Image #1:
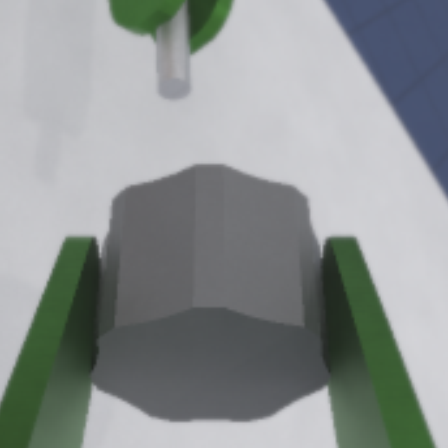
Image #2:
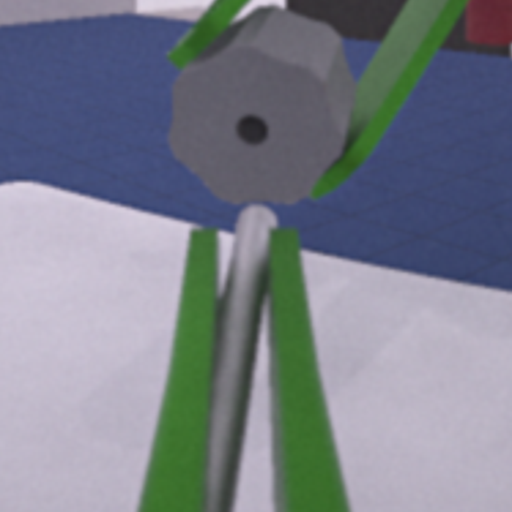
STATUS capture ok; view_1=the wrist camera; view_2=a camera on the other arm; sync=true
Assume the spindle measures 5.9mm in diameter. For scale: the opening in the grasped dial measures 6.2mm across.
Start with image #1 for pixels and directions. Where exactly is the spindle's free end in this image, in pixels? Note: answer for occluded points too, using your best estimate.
[174, 89]
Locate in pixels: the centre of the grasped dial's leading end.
[210, 235]
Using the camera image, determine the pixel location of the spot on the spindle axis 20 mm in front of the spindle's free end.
[176, 187]
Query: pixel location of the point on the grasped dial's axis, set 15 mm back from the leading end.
[210, 318]
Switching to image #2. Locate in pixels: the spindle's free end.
[257, 222]
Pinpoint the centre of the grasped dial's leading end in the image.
[252, 130]
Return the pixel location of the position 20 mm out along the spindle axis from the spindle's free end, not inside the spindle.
[266, 169]
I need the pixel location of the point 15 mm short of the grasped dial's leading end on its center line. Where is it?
[268, 98]
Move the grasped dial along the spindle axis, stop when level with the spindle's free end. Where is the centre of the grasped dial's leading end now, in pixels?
[235, 200]
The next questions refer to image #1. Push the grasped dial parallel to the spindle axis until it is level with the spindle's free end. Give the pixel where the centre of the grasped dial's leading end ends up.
[203, 87]
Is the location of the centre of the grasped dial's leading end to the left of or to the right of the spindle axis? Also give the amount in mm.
4.9 mm right
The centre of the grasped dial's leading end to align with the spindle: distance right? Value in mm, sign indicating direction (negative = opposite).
-4.9
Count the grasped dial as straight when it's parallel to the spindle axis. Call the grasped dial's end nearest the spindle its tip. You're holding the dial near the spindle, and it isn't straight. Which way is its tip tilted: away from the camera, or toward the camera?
away
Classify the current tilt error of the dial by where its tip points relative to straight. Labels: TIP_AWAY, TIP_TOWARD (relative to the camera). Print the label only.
TIP_AWAY
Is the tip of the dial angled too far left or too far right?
Too far right
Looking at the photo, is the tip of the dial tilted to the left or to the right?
To the right.
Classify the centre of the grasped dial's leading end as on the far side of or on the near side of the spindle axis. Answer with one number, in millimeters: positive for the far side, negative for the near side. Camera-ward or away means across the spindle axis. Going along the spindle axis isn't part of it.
-0.3
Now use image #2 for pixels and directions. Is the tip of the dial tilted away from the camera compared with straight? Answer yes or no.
yes
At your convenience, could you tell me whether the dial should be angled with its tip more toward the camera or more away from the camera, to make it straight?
Toward
